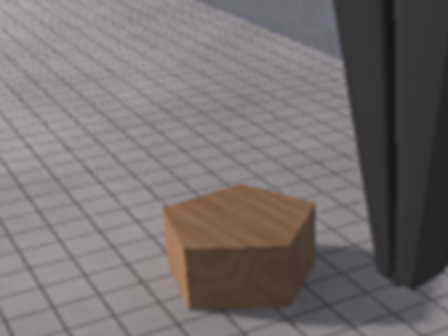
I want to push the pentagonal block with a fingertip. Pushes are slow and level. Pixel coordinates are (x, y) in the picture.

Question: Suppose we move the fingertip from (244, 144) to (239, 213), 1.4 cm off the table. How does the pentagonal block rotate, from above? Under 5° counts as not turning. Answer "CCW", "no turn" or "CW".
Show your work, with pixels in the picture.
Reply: In the picture, it goes mostly down.
The center of mass is at (240, 245). Projected to the push's height, it's at (239, 231).
The push's line passes through the center of mass.
Pushing down, through the center of mass, slides it with almost no turn.
Answer: no turn
